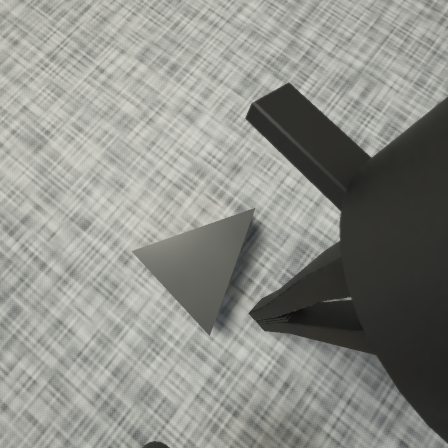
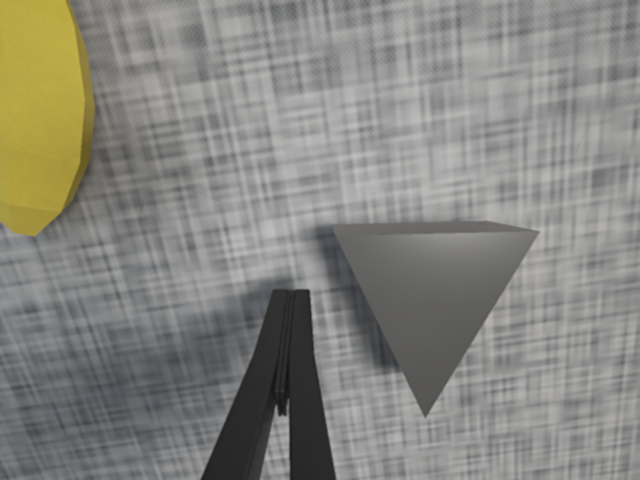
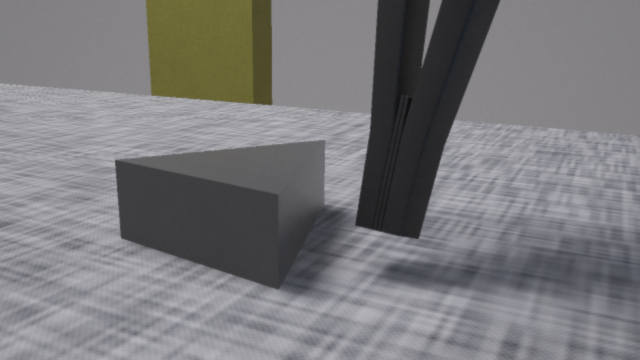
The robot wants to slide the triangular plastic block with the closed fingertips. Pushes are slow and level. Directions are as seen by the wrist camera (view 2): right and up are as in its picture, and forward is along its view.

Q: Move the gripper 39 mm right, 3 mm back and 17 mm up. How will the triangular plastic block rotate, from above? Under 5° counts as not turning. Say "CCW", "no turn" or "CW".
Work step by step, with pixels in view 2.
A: The push goes from (292, 301) to (384, 262).
In view 2, it goes mostly right.
The center of mass is at (418, 287).
The push's line passes above the center of mass.
Pushing right, above the center of mass, turns it clockwise.
Answer: CW

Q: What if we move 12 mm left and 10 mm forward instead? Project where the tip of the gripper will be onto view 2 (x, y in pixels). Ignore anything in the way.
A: (267, 296)

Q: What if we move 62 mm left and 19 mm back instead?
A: (111, 314)
